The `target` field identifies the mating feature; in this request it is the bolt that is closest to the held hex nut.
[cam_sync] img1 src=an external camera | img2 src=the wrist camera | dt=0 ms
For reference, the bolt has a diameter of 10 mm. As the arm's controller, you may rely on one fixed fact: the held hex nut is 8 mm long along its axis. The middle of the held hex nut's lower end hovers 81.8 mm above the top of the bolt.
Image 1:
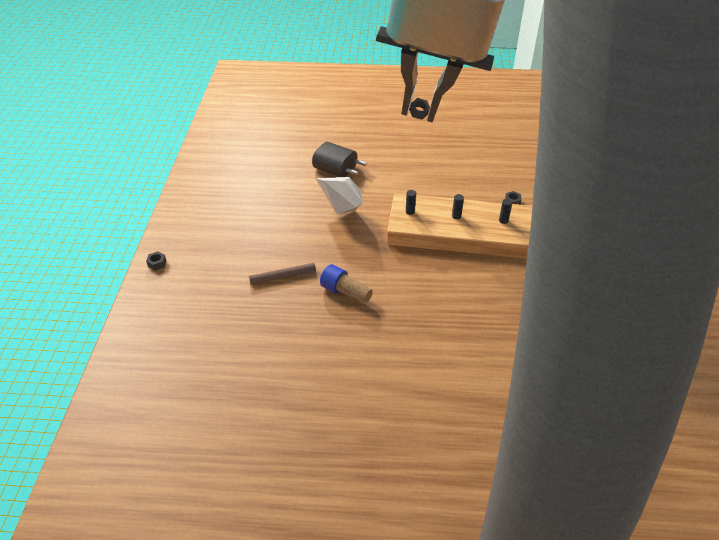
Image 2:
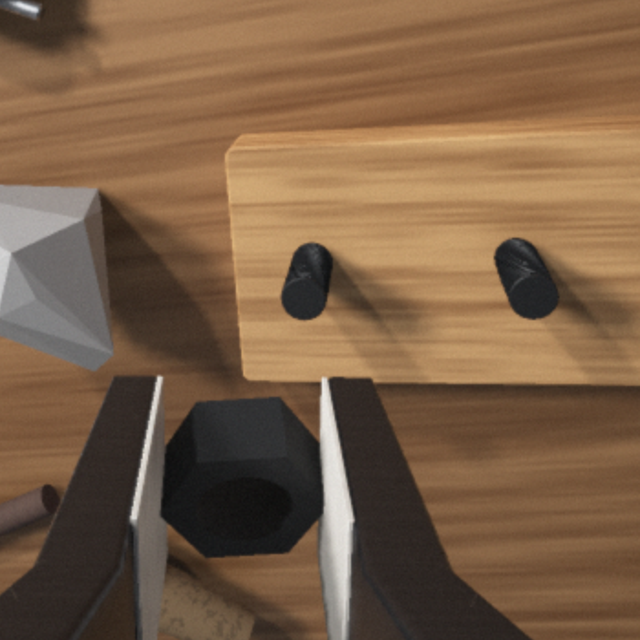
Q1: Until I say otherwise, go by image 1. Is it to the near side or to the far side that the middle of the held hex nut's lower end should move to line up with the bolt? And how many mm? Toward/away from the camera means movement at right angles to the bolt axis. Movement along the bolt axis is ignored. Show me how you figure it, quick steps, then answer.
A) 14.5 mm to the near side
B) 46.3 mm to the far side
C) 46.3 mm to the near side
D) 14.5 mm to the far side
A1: Image 1: leading end at [418, 111], bolt at [411, 192]
Image 2: leading end at [240, 446], bolt at [303, 299]
Let g be the gap along the axis, d the offset away from image 1's camera, and s the offset to the right in image 1
s ≈ 1.7 mm
In image 1 it looks 73.1 mm out along the axis: 0.78 g + 0.62 d = 73.1
In image 2 it looks 18.1 mm out along the axis: 0.38 g - 0.87 d - 0.3 s = 18.1
Solving: g = 82.2 mm, d = 14.5 mm
Answer: A
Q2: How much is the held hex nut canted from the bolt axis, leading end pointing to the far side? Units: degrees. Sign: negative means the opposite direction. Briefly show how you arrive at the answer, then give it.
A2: If it were straight, the held hex nut would be seen about 58° from end-on
It's seen about 39° from end-on
Its back end leans 58 - 39 = 19° to the near side, so its leading end points to the far side
Answer: 19
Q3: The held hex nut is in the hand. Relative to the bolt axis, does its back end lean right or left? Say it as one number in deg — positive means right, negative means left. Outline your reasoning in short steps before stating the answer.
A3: Leading end at [418, 111]
10 mm back along its center line: [421, 104]
If it were straight, that would be at [419, 102]
The difference has a component of 1.9 px right
At about 1.12 px/mm, that's 1.9 / 1.12 = 1.7 mm
Its back end leans asin(1.7 / 10) = 10° that way, so its leading end points left
Answer: 10
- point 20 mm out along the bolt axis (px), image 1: [412, 176]
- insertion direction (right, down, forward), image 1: [0.00, 0.70, 0.71]
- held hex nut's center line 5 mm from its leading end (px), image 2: [242, 482]
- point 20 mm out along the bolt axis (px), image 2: [294, 339]
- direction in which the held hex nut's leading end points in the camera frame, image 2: [-0.04, -0.52, 0.85]
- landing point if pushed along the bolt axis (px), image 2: [303, 233]
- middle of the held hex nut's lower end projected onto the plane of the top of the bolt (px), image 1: [413, 183]
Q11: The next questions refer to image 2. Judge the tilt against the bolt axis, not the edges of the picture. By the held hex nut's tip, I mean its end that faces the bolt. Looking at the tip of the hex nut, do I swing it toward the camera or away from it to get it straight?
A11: Away
